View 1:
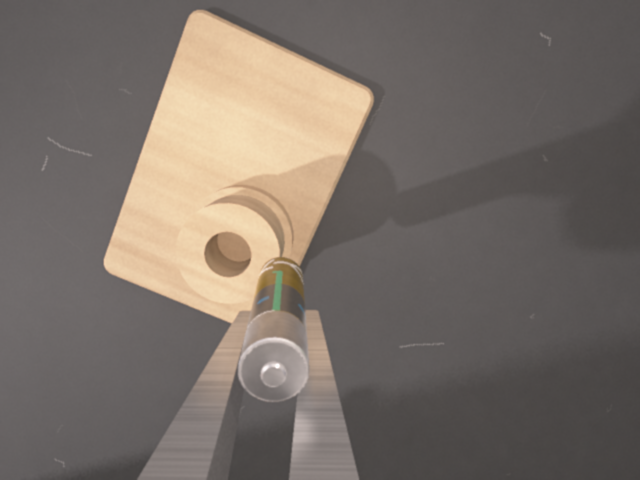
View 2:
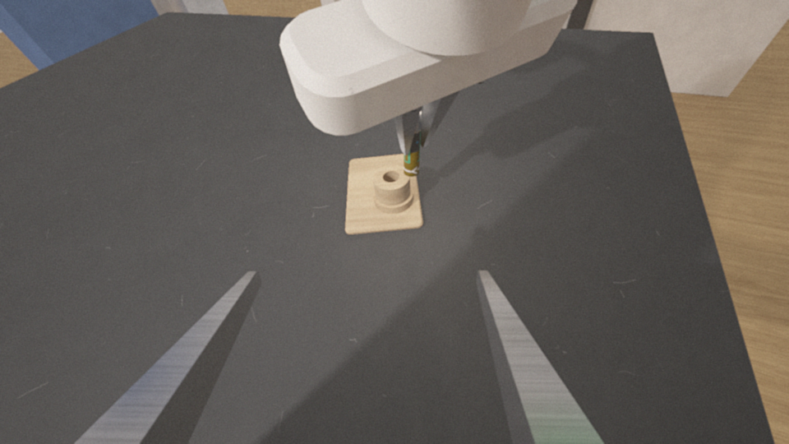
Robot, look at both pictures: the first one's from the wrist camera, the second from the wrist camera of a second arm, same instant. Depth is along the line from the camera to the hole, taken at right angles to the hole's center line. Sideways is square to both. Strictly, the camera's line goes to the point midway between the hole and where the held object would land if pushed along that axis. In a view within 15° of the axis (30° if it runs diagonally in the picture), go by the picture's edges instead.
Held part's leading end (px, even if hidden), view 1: (281, 277)
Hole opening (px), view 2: (391, 176)
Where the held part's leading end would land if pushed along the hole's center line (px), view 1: (281, 275)

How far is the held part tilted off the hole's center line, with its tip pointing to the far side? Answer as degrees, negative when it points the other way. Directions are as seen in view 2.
-1

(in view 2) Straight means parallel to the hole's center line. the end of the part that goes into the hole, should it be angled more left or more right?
right
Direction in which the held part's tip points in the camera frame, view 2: [0.03, 0.66, 0.75]
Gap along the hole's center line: 1.6 mm
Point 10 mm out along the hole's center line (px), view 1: (218, 266)
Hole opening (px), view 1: (227, 254)
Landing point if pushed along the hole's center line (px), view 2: (411, 174)
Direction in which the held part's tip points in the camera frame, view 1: [-0.06, -0.23, 0.97]
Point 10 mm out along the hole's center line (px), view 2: (389, 165)
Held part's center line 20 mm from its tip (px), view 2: (411, 147)
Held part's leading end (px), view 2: (411, 172)

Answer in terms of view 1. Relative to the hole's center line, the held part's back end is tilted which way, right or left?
Right

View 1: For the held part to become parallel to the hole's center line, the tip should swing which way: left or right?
Right
